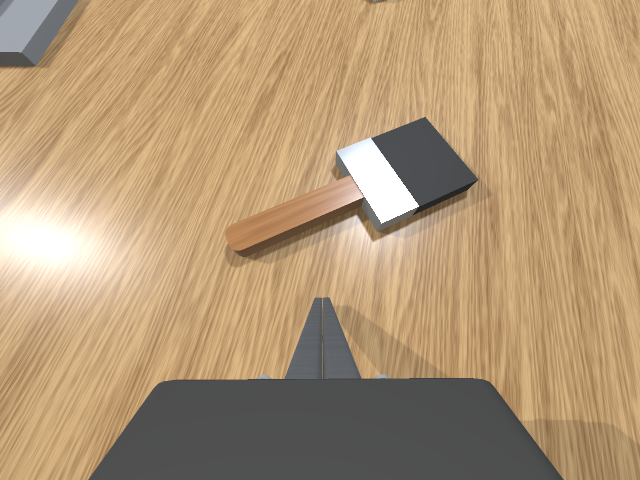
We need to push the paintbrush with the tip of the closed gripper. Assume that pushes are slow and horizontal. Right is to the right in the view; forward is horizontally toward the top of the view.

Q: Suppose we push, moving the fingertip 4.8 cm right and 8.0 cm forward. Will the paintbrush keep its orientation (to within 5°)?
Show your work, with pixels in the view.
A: The push goes from (322, 300) to (393, 176).
In the view, it goes mostly up.
The center of mass is at (369, 185).
The push's line passes right of the center of mass.
Pushing up, right of the center of mass, turns it counterclockwise.
Answer: No

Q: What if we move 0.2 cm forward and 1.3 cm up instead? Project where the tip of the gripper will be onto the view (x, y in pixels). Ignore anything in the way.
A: (322, 293)
